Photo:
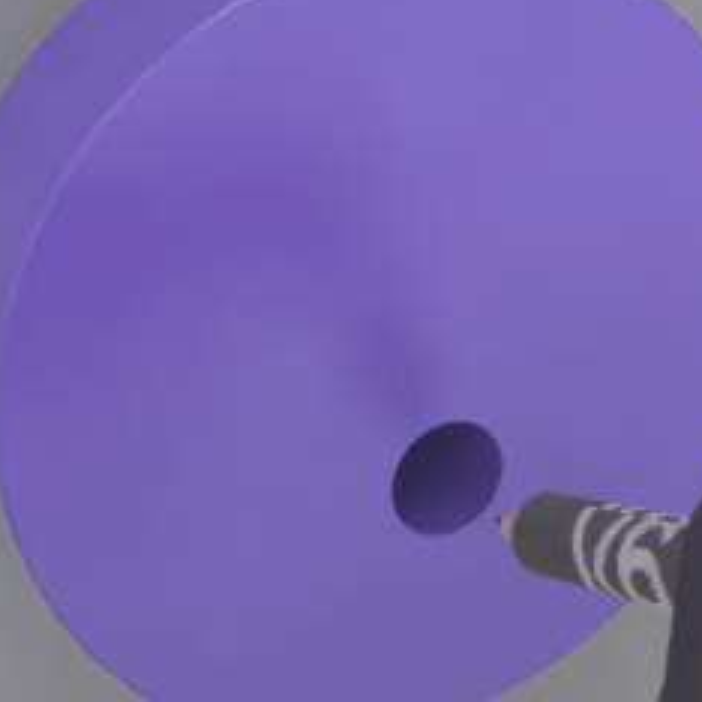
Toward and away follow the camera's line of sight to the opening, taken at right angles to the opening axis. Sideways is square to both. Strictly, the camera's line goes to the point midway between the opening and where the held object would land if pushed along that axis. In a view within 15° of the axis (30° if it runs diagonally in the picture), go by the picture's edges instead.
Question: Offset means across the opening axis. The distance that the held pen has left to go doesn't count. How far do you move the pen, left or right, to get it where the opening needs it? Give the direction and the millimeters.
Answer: 1 mm left
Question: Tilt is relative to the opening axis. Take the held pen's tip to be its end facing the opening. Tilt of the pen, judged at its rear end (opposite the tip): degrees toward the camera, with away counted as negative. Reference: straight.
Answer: 11°
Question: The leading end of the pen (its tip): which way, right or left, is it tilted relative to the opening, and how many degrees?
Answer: Left, 14°
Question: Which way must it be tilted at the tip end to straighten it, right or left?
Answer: right
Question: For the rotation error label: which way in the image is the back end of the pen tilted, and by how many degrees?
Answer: Right, 14°
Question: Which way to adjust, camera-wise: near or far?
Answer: Near.
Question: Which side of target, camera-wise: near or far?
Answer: Far.
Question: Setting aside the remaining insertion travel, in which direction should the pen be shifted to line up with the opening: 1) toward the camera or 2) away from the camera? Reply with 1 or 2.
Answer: 1
